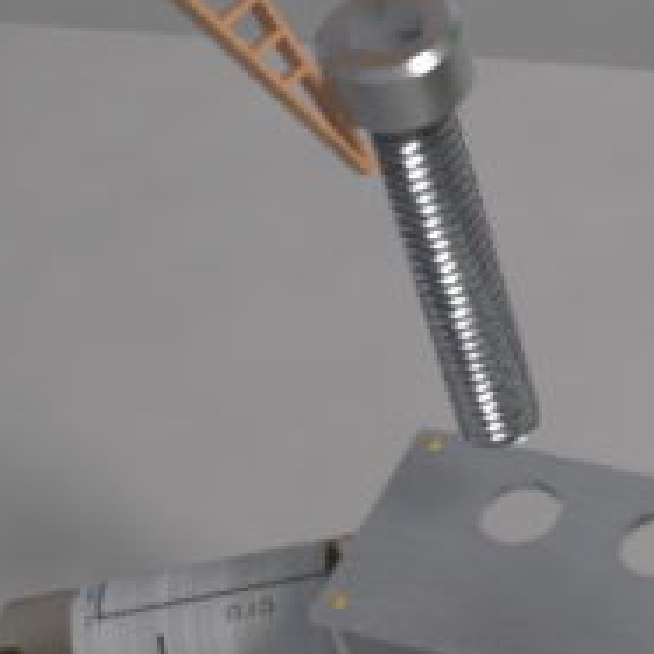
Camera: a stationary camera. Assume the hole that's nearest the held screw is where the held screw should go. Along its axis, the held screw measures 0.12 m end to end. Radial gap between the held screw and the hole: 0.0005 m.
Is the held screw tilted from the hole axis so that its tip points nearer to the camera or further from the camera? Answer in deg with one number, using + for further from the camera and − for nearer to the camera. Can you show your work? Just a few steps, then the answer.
Tip at [500, 422]
50 mm back along its center line: [456, 272]
If it were straight, that would be at [457, 273]
The difference has a component of 0.6 px further from the camera
At about 3.01 px/mm, that's 0.6 / 3.01 = 0.2 mm
Its top leans asin(0.2 / 50) = 0° that way
=> 0
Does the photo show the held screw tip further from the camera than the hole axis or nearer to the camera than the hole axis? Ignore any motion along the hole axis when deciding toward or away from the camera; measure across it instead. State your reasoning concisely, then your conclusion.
Tip at [500, 422], hole at [519, 511]
Gap along the axis ≈ 36.9 mm
Pushed straight in, it lands at [529, 522]
Its miss has a component of 13.1 px nearer to the camera
Scale that way ≈ 2.94 px/mm
Offset = 13.1 / 2.94 = 4.5 mm
=> Nearer
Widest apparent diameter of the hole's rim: 83 px
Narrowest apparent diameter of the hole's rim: 61 px
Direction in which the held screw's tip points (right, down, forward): [0.09, 0.64, 0.76]
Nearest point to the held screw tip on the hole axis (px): [490, 411]
